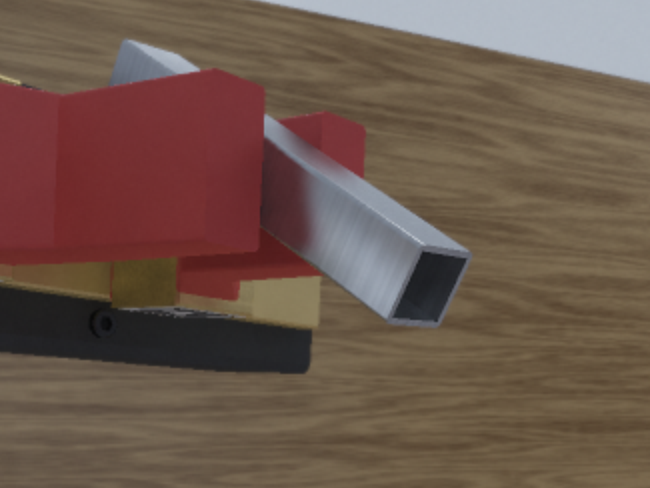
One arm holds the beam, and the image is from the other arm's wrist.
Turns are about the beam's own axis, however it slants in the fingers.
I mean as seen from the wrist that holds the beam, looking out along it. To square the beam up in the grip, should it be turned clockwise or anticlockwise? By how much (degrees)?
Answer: anticlockwise, 3.5°
